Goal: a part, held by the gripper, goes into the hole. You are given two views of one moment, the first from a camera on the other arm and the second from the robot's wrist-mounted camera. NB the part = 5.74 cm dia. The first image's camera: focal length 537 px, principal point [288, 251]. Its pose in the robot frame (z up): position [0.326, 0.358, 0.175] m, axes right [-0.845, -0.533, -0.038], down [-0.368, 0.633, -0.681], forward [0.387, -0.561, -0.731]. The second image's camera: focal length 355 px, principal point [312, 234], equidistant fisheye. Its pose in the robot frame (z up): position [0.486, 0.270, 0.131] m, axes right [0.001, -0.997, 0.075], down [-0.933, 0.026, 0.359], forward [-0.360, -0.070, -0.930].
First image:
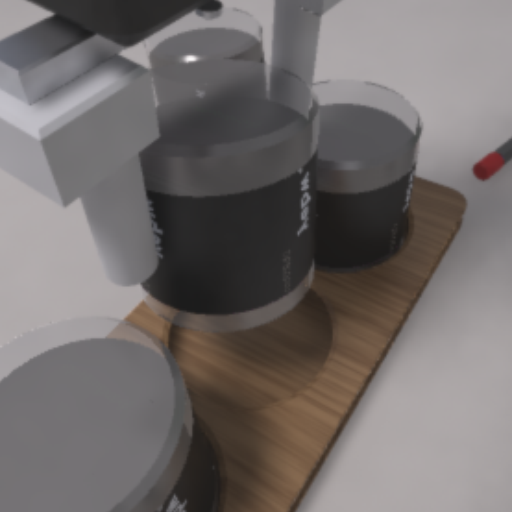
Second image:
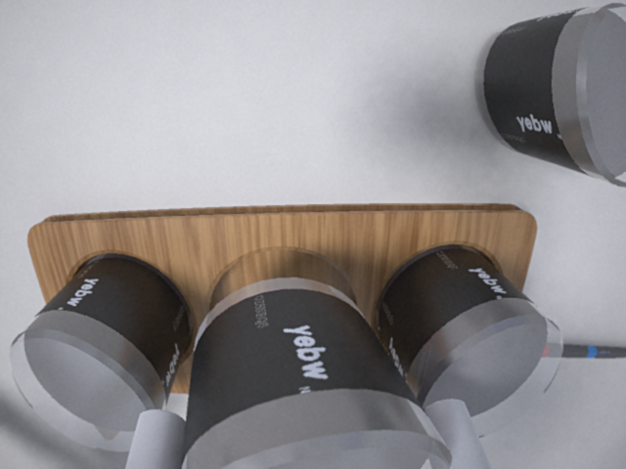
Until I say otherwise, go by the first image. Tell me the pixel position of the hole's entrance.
[250, 329]
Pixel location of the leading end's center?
[227, 271]
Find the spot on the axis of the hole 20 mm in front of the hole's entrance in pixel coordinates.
[244, 295]
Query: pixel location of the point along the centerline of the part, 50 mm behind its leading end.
[213, 134]
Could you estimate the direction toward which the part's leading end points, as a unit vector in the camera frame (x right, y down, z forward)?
[0.01, 0.77, 0.63]
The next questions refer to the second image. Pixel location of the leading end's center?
[283, 353]
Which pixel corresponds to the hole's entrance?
[283, 319]
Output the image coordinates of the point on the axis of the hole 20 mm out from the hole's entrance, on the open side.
[283, 351]
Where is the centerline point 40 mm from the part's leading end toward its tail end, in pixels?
[306, 449]
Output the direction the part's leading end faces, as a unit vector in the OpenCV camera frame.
[-0.20, -0.31, 0.93]
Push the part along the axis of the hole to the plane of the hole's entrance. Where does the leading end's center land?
[282, 307]
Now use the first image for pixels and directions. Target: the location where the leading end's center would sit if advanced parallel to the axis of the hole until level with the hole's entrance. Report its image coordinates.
[236, 322]
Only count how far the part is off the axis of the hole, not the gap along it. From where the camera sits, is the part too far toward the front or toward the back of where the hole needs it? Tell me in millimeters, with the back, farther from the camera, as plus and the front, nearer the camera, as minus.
+4 mm
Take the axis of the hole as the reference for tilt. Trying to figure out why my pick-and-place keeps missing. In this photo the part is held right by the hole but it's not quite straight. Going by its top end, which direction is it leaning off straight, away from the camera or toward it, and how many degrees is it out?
Away from the camera, 7°
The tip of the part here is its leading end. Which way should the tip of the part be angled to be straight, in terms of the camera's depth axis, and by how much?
Away from the camera, 7°
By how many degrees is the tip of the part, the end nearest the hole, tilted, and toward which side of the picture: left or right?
3° to the left
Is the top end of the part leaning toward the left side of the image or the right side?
Right side
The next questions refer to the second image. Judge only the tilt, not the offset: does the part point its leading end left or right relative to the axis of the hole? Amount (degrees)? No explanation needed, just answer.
Left, 7°
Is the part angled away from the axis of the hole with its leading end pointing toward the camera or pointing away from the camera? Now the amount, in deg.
Away, 3°
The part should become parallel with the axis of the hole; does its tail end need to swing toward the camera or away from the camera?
Away
